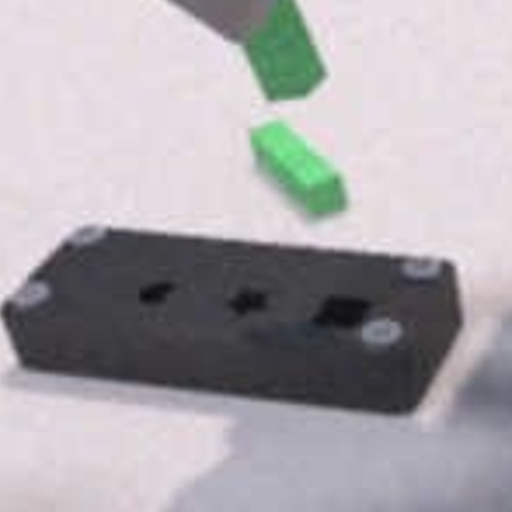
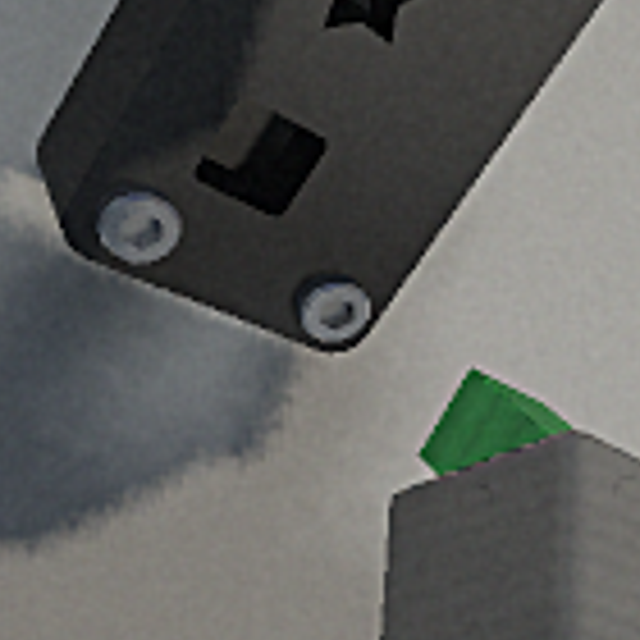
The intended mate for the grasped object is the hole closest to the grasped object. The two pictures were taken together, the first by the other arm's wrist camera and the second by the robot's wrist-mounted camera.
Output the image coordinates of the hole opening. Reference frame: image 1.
(342, 312)
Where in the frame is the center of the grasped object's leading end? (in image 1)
(297, 88)
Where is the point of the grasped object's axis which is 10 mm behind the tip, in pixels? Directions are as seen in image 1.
(272, 32)
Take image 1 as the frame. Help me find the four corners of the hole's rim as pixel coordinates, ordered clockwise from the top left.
(328, 295), (375, 299), (356, 329), (308, 324)
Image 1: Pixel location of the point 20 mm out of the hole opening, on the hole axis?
(321, 215)
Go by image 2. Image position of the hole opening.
(261, 159)
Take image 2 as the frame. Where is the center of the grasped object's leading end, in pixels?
(484, 430)
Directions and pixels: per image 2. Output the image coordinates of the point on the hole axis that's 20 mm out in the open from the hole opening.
(325, 282)
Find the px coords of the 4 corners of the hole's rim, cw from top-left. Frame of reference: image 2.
(241, 94), (331, 141), (280, 220), (189, 177)
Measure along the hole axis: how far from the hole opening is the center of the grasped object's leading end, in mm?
40.3 mm
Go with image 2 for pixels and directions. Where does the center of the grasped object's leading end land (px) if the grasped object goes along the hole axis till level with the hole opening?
(331, 165)
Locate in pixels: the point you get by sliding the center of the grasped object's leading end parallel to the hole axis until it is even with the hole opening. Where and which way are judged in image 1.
(341, 292)
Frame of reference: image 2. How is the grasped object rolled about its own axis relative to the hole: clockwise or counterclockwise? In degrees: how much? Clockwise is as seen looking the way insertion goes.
clockwise, 3°
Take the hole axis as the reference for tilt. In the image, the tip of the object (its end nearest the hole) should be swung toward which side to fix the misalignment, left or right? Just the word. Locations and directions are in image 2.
right
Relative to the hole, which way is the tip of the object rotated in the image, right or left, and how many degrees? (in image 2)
Left, 11 degrees
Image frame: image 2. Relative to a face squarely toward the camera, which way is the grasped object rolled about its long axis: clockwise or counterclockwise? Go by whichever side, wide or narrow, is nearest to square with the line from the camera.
counterclockwise
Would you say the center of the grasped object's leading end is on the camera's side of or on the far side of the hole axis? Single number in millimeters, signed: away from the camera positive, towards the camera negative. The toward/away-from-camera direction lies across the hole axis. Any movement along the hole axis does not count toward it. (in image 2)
3.4
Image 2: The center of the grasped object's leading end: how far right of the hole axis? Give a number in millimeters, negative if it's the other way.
5.3
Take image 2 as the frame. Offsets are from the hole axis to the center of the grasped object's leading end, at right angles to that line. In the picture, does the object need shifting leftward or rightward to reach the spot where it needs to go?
It needs shifting leftward.
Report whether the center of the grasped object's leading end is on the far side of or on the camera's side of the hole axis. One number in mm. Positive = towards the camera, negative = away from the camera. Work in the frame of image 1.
-6.2
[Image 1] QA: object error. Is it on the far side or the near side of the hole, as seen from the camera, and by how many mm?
Far side, 6.2 mm
